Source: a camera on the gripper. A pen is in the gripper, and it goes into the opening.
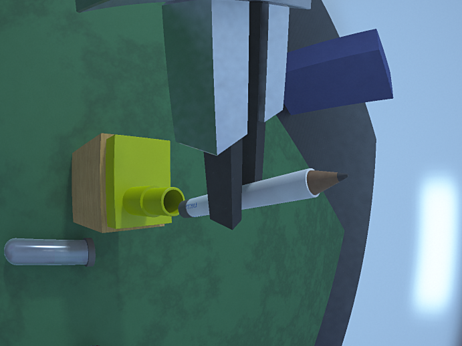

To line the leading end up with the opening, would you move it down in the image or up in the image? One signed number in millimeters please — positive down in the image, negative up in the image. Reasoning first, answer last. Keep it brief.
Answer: Leading end at (184, 209), opening at (173, 201)
Gap along the axis ≈ 11.8 mm
Pushed straight in, it lands at (173, 208)
Its miss has a component of 7.2 px down in the image
Scale that way ≈ 1.56 px/mm
Offset = 7.2 / 1.56 = 4.6 mm
So: -4.6

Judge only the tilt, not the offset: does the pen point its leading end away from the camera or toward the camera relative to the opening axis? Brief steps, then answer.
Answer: Leading end at (184, 209)
50 mm back along its center line: (242, 197)
If it were straight, that would be at (250, 212)
The difference has a component of 7.2 px toward the camera
At about 1.35 px/mm, that's 7.2 / 1.35 = 5.3 mm
Its back end leans asin(5.3 / 50) = 6° that way, so its leading end points away from the camera
So: away

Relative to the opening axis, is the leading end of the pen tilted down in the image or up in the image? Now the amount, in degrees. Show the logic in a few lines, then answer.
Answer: Leading end at (184, 209)
50 mm back along its center line: (242, 197)
If it were straight, that would be at (250, 212)
The difference has a component of 14.6 px up in the image
At about 2.16 px/mm, that's 14.6 / 2.16 = 6.8 mm
Its back end leans asin(6.8 / 50) = 8° that way, so its leading end points down in the image
So: 8 degrees down
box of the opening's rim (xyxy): [163, 189, 183, 213]
